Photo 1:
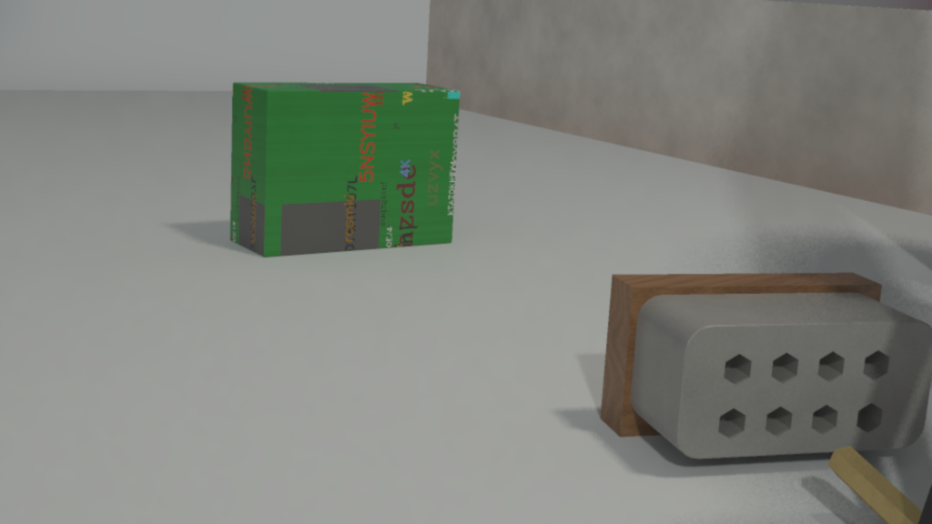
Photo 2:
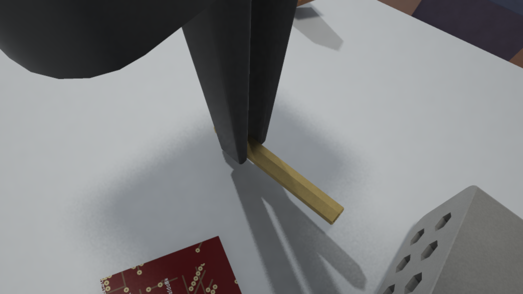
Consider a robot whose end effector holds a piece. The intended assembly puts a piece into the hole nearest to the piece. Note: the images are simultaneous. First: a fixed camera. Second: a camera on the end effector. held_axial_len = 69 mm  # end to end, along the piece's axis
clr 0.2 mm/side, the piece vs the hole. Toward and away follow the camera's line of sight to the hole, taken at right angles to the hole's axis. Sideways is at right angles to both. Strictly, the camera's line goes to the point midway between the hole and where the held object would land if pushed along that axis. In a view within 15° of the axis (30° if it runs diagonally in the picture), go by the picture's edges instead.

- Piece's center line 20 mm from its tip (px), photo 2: (299, 187)
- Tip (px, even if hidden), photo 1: (842, 459)
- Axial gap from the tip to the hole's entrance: 30 mm
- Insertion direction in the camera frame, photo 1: [-0.26, -0.22, 0.94]
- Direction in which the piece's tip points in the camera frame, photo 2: [0.75, 0.58, -0.32]
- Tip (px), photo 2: (338, 217)
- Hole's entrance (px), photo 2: (403, 263)
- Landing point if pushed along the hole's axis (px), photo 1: (787, 421)
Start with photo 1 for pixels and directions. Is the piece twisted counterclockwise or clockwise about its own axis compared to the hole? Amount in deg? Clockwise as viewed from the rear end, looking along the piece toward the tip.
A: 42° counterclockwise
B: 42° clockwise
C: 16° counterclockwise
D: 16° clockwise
D
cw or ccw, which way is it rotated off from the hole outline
cw
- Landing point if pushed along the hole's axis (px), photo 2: (400, 268)
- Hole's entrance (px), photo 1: (778, 421)
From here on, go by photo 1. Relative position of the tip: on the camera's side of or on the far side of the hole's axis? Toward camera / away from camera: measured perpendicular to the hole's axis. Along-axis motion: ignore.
Far side
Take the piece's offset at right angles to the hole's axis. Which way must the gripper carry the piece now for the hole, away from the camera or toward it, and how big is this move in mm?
Toward the camera, 2 mm.
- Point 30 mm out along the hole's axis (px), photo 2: (341, 212)
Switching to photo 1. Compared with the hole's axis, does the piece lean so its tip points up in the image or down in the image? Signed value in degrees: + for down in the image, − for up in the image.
-6
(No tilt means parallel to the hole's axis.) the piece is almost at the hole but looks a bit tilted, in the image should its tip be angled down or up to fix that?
its tip should be angled down.
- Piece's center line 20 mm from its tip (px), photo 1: (880, 495)
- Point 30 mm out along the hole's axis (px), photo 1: (833, 459)
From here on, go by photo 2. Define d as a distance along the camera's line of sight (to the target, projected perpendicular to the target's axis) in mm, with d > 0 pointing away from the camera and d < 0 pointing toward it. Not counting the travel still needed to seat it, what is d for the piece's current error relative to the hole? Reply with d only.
-1
